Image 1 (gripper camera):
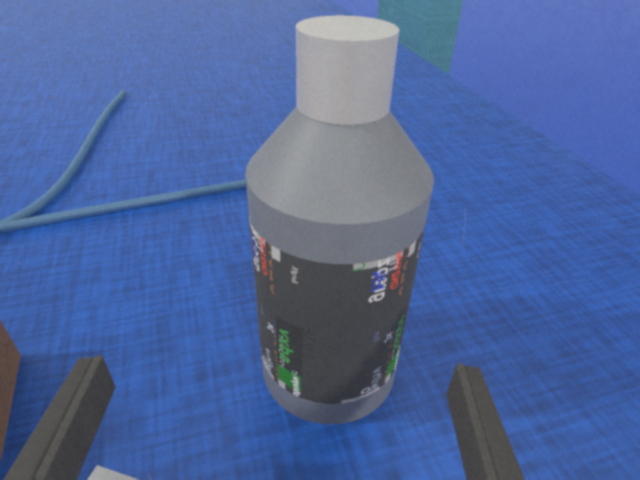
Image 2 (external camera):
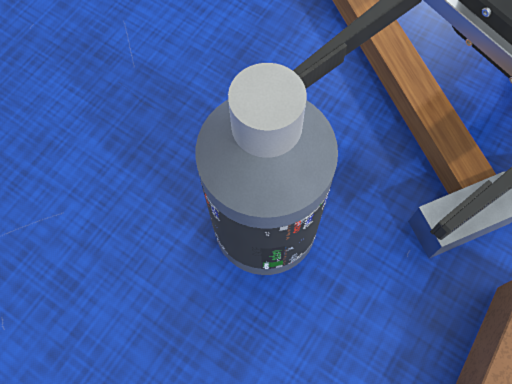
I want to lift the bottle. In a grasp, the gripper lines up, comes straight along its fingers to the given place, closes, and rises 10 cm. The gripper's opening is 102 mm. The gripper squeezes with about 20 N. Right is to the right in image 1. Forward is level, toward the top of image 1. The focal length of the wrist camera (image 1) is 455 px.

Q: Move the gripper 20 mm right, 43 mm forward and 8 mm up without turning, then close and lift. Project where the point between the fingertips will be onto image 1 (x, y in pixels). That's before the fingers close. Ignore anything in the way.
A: (342, 261)

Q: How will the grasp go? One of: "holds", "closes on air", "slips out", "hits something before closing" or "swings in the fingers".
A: holds

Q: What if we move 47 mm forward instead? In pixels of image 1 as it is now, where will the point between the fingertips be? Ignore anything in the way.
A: (289, 271)

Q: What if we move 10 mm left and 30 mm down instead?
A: (254, 427)

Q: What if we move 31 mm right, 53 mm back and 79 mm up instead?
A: (522, 345)
